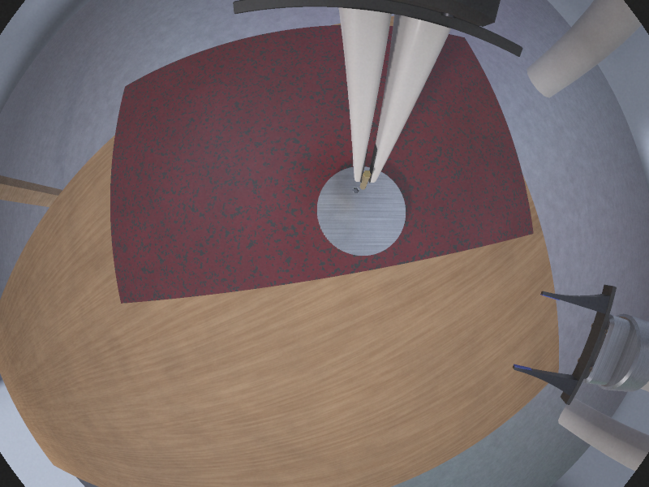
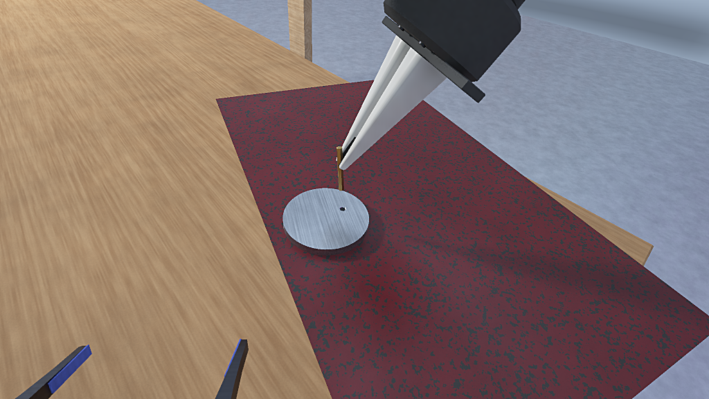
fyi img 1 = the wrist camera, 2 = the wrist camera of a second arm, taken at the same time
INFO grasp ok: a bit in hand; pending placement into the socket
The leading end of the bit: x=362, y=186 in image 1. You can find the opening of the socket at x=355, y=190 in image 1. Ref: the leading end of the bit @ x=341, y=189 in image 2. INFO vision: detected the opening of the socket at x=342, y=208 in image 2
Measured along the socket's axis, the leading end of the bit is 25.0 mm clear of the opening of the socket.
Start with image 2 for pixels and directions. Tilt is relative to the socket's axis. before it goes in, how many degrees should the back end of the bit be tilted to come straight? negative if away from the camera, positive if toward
+5.8°
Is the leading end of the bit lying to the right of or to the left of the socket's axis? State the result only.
left
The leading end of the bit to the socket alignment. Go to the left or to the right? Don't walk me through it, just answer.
right
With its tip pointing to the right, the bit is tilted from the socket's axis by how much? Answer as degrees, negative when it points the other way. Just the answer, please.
5.6
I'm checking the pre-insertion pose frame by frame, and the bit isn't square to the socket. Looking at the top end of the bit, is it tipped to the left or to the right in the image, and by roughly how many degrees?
To the left, about 5.6°
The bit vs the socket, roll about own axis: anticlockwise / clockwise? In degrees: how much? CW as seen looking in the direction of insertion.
Hard to tell from this view: probably between 8.0° clockwise and 35.0° anticlockwise. A closer look or another angle would help.
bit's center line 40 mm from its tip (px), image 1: x=367, y=174
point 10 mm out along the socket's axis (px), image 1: x=357, y=187
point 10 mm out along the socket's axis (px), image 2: x=343, y=200
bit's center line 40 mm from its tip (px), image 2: x=339, y=148
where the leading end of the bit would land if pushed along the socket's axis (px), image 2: x=339, y=210
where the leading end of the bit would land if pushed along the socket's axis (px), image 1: x=357, y=193
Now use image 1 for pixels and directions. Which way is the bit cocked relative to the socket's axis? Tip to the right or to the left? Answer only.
right
